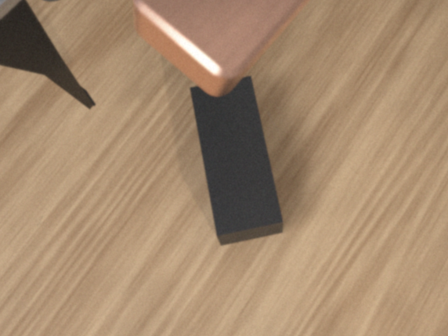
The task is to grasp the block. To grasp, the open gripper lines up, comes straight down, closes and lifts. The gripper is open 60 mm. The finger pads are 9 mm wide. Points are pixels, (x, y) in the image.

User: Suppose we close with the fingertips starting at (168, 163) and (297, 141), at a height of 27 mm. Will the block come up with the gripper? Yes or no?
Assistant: No
